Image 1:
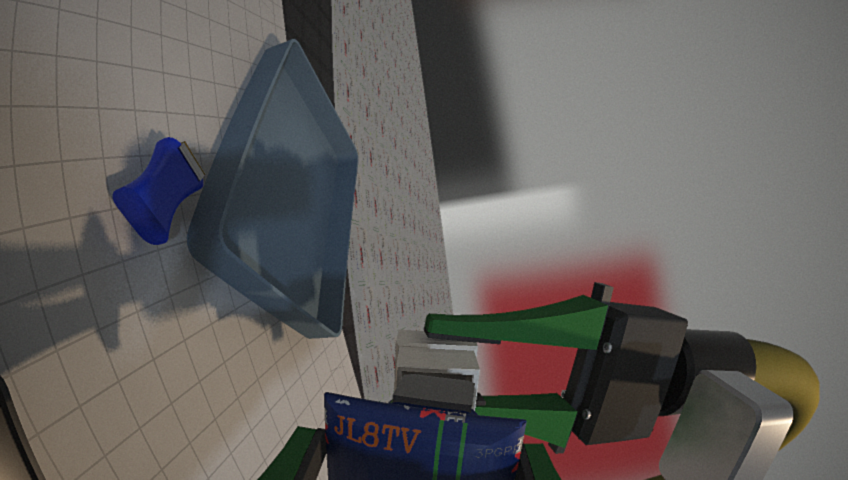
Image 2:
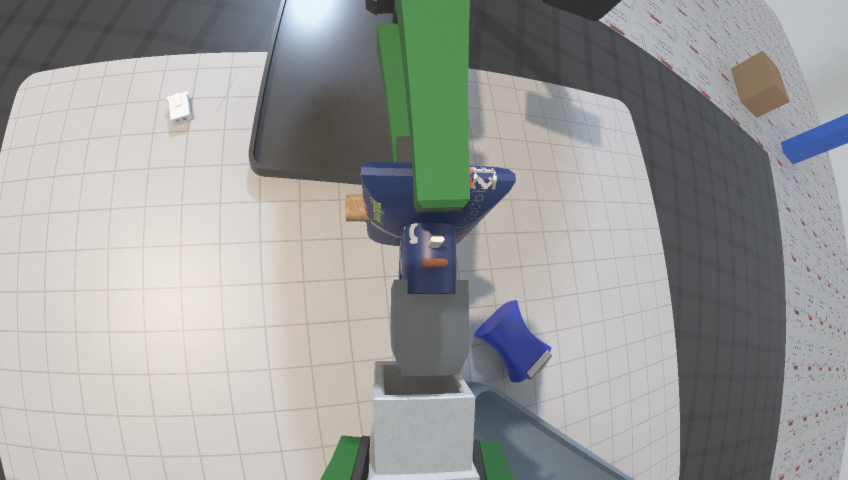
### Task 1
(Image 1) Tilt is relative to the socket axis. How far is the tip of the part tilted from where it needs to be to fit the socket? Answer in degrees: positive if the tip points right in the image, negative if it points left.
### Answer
+10°
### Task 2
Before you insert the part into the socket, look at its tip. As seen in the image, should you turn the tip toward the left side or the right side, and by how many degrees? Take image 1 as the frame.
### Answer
The left side, 10 degrees
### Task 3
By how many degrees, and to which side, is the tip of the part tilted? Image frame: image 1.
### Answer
10° to the right
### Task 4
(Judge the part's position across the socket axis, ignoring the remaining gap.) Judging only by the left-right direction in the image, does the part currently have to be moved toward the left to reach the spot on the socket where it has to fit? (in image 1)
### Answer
Yes
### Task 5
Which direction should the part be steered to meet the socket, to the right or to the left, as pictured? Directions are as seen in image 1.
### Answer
It should be steered to the left.
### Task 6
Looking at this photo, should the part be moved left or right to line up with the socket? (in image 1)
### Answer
It should be moved left.
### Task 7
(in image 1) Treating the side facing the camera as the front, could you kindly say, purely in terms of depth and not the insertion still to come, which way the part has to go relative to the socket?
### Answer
Toward the back
